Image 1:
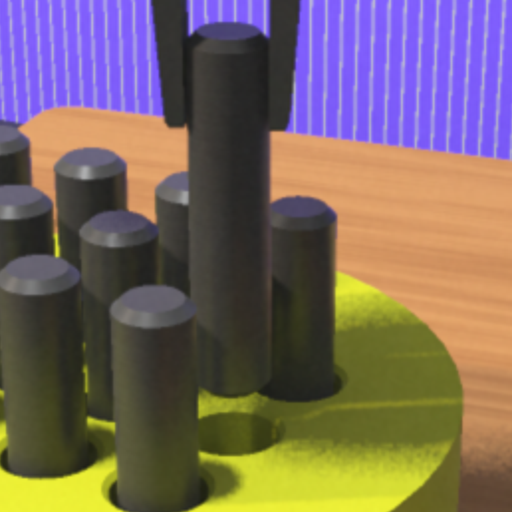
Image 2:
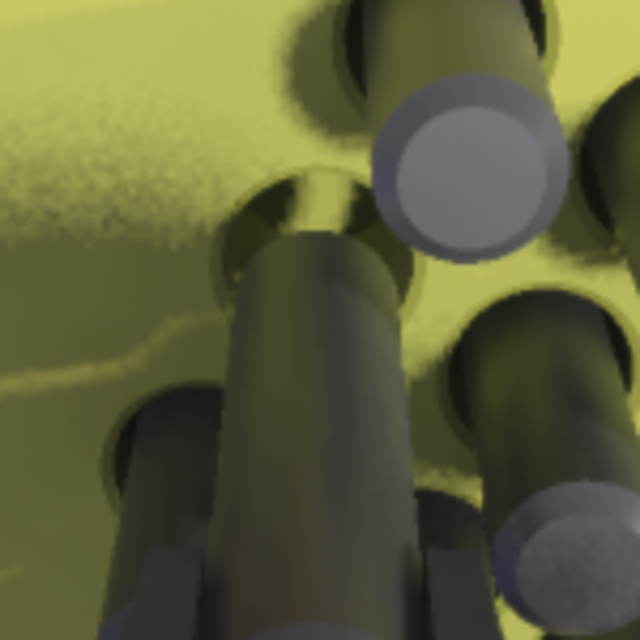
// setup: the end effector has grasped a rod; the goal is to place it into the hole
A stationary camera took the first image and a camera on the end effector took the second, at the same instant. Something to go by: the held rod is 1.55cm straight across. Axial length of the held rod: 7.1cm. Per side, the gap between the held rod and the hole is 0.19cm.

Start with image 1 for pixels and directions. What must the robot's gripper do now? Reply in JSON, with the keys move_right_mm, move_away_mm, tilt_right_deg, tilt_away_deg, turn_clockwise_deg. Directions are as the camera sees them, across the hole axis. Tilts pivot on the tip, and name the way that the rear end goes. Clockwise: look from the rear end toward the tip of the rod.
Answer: {"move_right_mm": 0.0, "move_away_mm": 1.2, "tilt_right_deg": 0, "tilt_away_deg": -1, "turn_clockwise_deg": 0}
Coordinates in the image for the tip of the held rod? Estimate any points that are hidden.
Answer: (231, 384)
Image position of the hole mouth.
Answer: (231, 429)
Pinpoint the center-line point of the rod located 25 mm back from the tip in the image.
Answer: (230, 268)
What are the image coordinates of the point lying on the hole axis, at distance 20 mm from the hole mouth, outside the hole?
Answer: (231, 339)
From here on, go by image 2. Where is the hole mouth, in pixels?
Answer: (317, 269)
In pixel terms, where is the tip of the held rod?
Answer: (316, 299)
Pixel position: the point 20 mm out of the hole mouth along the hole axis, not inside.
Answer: (316, 351)
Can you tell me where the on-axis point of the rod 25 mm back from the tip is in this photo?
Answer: (315, 417)
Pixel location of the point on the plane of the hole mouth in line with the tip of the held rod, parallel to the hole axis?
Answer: (316, 257)
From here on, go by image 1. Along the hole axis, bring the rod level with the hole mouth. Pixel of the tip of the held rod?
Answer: (231, 432)
